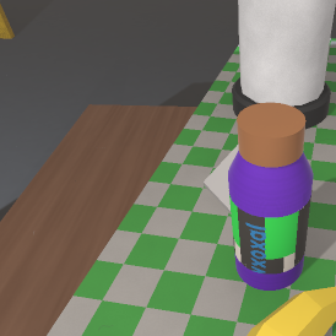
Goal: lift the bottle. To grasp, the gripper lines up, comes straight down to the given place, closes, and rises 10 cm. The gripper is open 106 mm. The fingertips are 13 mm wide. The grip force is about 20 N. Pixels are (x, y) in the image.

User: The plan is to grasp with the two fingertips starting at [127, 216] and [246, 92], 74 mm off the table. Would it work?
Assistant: No.
